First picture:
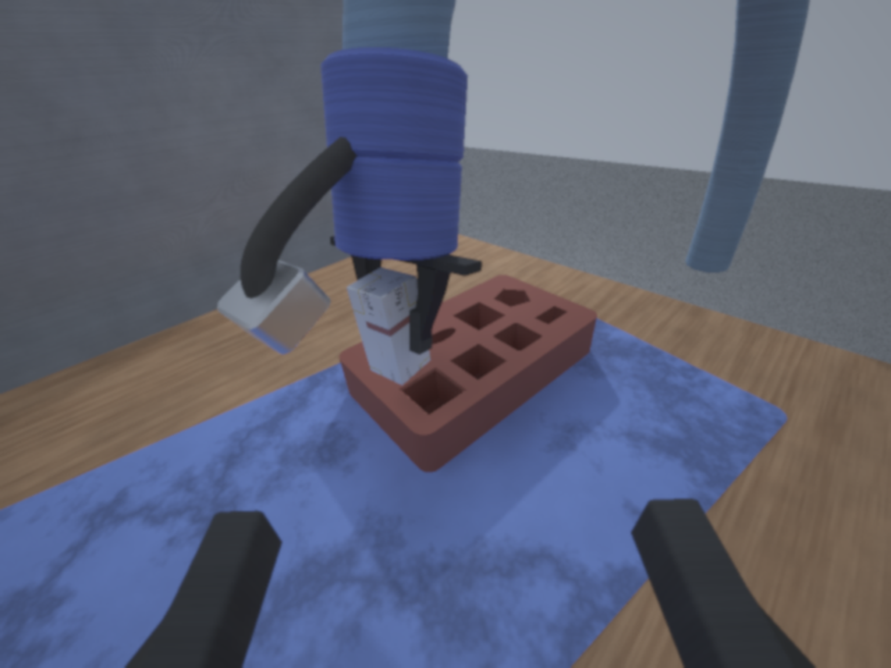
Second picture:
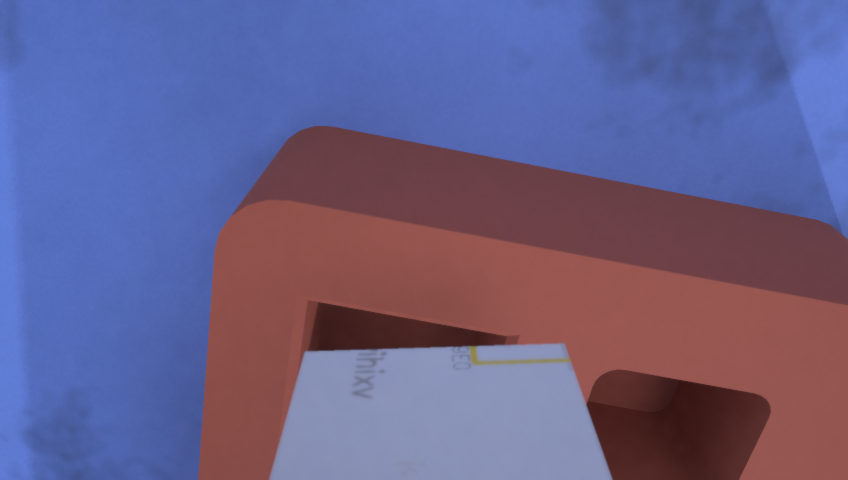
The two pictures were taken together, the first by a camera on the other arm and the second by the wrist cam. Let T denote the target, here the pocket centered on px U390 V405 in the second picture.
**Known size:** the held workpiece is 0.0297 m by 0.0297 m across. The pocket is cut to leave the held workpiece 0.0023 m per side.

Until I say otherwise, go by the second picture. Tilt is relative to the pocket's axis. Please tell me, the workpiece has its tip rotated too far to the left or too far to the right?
Too far to the left.

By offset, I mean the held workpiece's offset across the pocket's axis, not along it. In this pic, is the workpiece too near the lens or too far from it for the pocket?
Too near

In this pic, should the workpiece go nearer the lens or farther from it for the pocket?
Farther

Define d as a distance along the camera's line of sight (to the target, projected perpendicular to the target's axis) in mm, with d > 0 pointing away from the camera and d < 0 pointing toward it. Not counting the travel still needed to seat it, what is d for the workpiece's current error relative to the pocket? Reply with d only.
-19.6

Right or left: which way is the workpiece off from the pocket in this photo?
It's off to the right.

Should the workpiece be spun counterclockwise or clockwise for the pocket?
Clockwise

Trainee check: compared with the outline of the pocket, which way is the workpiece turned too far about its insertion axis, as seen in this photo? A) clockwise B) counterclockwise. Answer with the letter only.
B

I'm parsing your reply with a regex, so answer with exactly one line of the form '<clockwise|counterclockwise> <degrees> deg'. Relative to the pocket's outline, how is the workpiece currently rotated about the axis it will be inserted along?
counterclockwise 13 deg

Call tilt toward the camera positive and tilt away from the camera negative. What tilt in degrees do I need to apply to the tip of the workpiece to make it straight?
+2°
